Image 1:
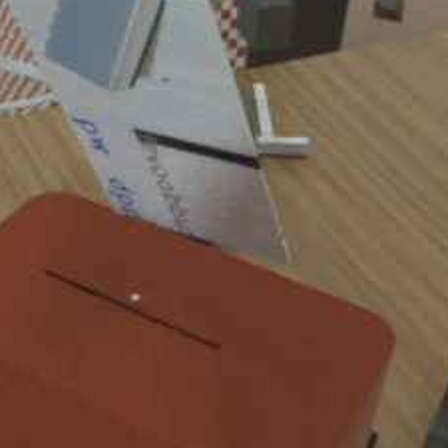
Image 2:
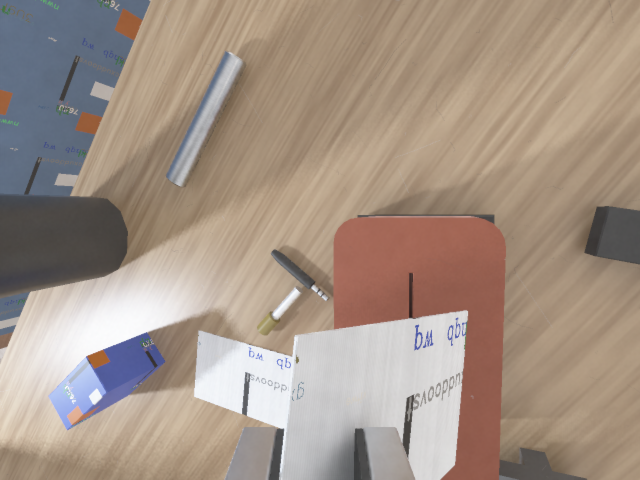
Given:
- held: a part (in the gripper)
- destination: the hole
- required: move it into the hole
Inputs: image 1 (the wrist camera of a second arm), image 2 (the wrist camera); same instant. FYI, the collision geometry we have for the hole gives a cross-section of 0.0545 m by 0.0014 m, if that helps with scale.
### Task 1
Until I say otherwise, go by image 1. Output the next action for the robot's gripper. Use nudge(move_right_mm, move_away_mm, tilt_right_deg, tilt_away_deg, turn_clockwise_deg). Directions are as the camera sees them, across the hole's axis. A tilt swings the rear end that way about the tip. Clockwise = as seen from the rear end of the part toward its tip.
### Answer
nudge(-17.6, -12.6, 18, 15, -2)
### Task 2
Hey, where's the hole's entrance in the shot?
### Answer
[127, 306]
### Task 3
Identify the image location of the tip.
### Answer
[198, 236]
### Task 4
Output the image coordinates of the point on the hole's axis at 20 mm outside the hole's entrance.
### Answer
[129, 248]
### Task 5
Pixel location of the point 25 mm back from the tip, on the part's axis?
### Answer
[173, 177]
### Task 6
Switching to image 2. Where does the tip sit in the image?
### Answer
[460, 386]
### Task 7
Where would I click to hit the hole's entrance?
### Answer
[410, 338]
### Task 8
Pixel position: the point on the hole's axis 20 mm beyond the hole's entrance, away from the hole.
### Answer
[404, 357]
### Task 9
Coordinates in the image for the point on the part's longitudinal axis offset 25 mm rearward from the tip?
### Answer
[430, 404]
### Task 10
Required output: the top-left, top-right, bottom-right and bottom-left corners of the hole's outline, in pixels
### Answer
[409, 275], [412, 275], [411, 399], [407, 398]
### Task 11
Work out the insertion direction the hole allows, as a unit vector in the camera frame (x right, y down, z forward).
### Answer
[0.36, -0.07, 0.93]
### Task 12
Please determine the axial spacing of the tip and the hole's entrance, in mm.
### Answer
15
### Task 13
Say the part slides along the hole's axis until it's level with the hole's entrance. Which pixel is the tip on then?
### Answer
[459, 368]
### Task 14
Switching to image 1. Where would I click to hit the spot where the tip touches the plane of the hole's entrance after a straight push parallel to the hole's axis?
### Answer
[194, 280]
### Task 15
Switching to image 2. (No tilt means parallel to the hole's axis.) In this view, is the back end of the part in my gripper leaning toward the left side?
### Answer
Yes
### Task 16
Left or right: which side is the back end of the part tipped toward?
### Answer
Left
